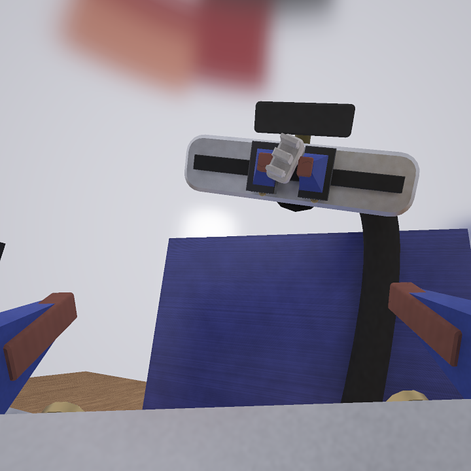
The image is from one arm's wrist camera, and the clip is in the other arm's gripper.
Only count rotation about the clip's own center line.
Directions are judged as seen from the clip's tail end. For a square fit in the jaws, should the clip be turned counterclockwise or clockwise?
clockwise
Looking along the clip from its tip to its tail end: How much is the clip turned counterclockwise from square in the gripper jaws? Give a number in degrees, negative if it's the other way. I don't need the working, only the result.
-18
